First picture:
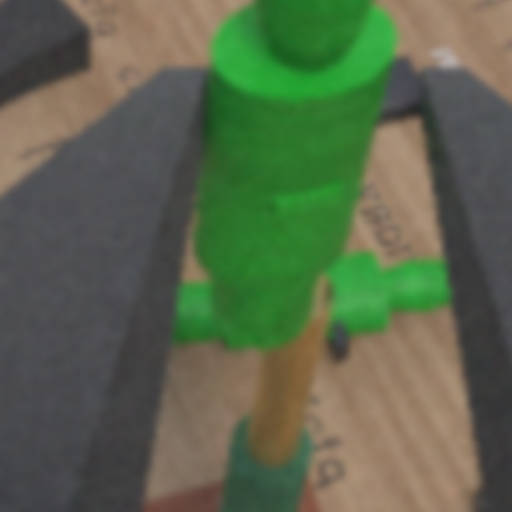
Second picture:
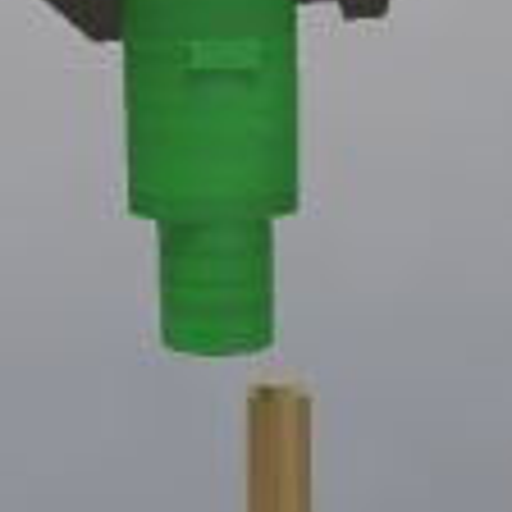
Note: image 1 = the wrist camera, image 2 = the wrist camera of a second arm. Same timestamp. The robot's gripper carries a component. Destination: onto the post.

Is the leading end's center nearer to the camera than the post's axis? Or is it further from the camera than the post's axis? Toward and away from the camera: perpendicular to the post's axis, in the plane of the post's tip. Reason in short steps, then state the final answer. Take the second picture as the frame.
The second picture: leading end at [217, 341], post at [277, 379]
The first picture: leading end at [261, 302], post at [304, 287]
Let g be the gap along the axis, d the offset away from the second picture's camera, and s the offset to the right in the second picture
s ≈ -8.1 mm
In the second picture it looks 5.2 mm out along the axis: 0.96 g + 0.27 d = 5.2
In the first picture it looks -3.5 mm out along the axis: 0.51 g + 0.82 d + 0.26 s = -3.5
Solving: g = 7.1 mm, d = -6.1 mm
Answer: nearer
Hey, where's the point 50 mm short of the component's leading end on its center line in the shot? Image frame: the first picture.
[295, 97]
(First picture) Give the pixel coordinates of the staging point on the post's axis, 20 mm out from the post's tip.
[318, 216]
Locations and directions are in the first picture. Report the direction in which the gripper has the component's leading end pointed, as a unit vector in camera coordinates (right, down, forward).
[-0.11, 0.67, 0.74]
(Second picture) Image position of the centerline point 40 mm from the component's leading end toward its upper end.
[210, 40]
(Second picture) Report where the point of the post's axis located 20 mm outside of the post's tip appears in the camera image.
[275, 239]
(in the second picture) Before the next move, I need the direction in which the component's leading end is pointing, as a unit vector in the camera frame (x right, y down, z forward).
[-0.02, 0.92, 0.38]
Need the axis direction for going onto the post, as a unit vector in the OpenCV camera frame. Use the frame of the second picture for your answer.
[-0.02, 0.93, 0.38]
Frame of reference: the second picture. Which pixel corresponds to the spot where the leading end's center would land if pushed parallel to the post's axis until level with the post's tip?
[219, 392]
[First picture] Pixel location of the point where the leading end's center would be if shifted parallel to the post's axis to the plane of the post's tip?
[257, 326]
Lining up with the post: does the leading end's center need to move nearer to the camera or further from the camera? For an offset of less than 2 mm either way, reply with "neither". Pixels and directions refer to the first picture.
further
